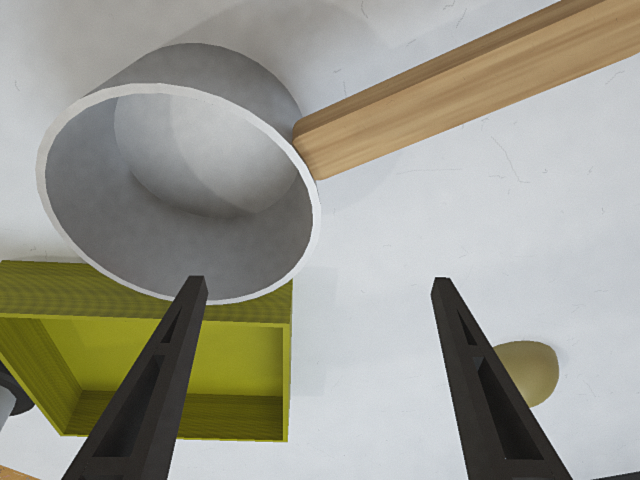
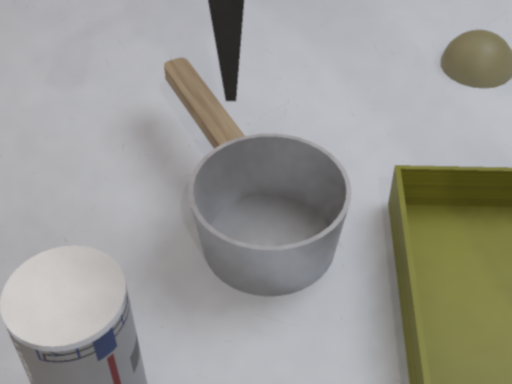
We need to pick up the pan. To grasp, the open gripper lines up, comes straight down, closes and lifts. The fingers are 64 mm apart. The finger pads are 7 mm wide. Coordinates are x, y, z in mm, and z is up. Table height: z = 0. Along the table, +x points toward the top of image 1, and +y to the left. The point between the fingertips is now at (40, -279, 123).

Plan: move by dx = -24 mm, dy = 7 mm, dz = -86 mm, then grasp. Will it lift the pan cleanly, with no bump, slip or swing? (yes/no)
yes

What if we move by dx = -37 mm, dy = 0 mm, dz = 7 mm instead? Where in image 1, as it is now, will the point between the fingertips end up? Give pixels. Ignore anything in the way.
(319, 376)

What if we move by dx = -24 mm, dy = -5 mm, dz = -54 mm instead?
(332, 225)

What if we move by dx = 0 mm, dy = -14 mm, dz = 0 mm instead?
(369, 285)

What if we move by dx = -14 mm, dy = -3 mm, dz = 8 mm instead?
(330, 335)
